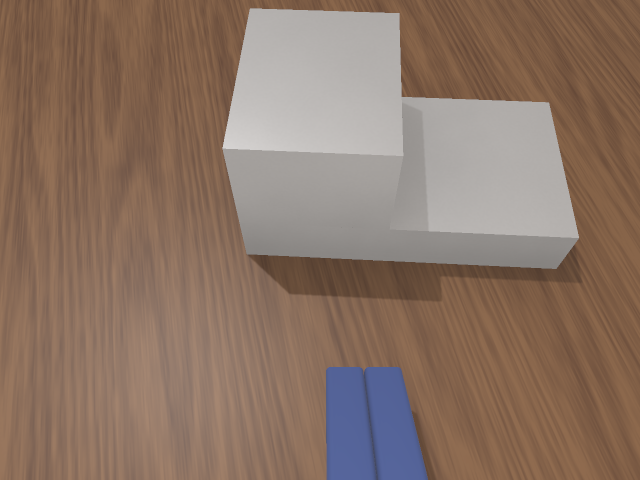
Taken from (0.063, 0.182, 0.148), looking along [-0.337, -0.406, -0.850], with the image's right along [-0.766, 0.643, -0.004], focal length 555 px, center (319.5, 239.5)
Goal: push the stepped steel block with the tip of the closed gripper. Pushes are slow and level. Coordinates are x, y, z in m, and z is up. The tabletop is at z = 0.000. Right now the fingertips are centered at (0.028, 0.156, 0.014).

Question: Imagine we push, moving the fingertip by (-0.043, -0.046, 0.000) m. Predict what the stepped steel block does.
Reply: It slides along with almost no turn.
